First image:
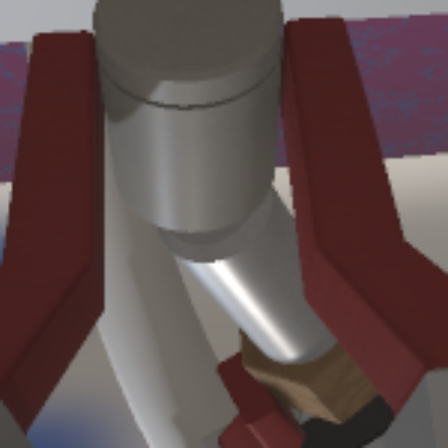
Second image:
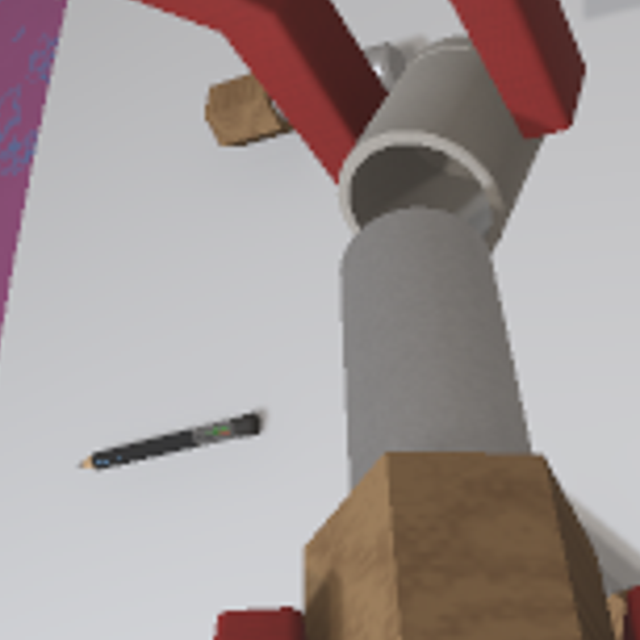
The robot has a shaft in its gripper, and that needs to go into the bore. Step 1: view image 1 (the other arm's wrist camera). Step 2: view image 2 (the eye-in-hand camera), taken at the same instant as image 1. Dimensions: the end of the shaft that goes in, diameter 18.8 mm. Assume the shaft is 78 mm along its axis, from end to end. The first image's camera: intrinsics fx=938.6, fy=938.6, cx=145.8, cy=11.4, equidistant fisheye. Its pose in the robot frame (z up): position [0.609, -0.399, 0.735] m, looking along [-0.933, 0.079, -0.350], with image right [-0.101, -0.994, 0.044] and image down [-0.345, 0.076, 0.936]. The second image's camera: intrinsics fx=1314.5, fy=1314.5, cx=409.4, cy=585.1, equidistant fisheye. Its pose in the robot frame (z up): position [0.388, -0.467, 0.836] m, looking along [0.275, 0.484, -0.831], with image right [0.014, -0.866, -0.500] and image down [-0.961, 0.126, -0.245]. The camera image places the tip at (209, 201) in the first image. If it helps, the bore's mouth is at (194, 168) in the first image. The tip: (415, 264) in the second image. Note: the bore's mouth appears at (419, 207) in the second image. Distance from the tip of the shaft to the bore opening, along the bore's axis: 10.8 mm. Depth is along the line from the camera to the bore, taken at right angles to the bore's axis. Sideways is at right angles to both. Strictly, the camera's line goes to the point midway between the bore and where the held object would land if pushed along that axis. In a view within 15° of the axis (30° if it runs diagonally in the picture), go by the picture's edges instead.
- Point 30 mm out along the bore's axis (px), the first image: (199, 281)
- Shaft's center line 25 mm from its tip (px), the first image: (260, 268)
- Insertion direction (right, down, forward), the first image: [-0.07, -0.75, -0.66]
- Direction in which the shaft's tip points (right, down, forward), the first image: [-0.40, -0.62, -0.68]
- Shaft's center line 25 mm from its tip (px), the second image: (431, 388)
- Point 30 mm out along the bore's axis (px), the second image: (344, 349)
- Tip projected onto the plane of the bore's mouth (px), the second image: (439, 217)
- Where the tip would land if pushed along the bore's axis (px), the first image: (207, 155)
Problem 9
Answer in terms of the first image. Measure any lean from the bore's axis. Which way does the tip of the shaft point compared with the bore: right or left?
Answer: Left
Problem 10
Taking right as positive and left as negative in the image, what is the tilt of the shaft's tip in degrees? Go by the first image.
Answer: -20°
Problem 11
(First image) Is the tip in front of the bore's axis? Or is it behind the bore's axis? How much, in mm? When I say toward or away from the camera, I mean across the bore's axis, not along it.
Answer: 2.2 mm behind
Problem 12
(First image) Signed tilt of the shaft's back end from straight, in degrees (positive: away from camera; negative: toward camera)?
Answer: +6°
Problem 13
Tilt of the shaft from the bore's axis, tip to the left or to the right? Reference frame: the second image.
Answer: Left
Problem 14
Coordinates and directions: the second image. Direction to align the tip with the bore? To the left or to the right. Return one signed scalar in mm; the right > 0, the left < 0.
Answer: -2.9
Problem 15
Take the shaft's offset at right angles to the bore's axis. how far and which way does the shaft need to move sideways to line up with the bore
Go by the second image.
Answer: 2.9 mm left
